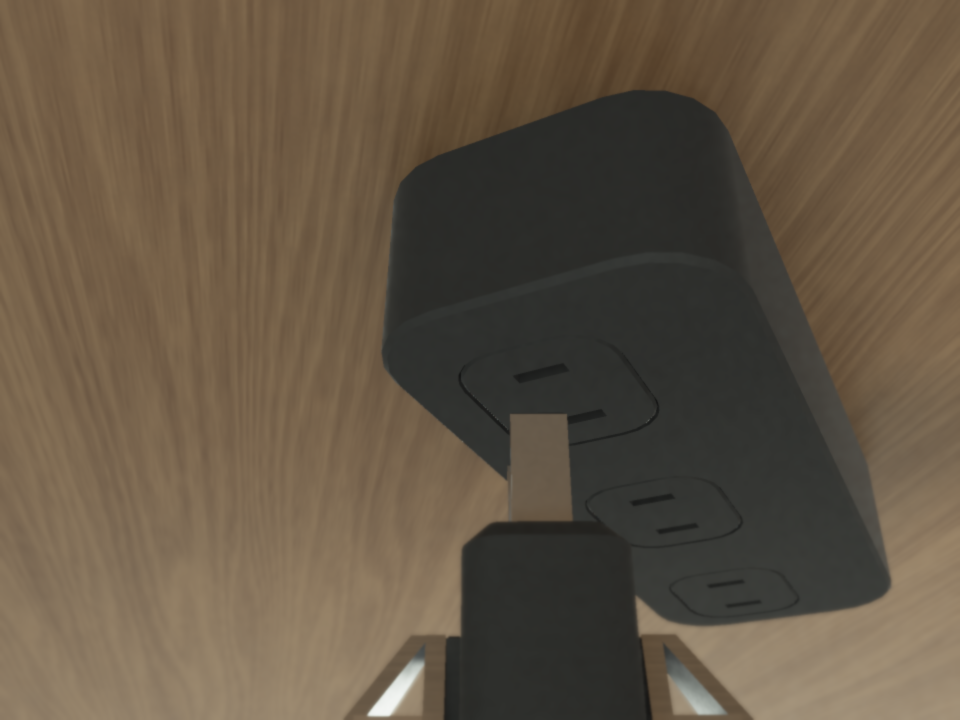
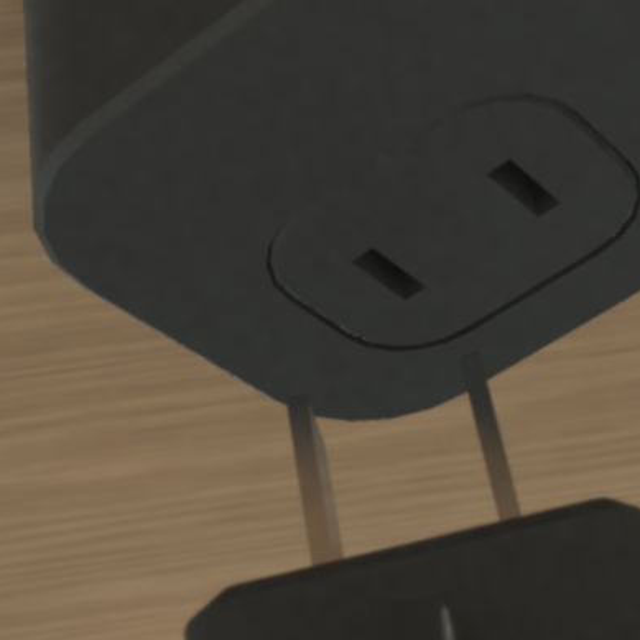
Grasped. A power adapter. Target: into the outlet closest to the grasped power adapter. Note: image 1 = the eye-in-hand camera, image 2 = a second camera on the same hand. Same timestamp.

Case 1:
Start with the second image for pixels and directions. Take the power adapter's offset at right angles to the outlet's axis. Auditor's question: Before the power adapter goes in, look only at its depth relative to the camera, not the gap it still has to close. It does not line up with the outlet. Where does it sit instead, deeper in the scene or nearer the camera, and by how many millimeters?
Deeper in the scene, 3.9 mm
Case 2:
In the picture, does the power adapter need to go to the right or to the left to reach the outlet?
It needs to go to the right.
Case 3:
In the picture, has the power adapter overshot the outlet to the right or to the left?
It has overshot to the left.
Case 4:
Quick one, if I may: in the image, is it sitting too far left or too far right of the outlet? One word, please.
left
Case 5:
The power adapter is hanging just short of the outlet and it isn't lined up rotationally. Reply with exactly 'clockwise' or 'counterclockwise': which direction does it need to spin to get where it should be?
counterclockwise
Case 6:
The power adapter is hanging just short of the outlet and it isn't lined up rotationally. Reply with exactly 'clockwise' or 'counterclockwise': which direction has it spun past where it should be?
clockwise
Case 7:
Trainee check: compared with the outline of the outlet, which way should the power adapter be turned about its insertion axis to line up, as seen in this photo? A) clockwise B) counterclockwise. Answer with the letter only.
B
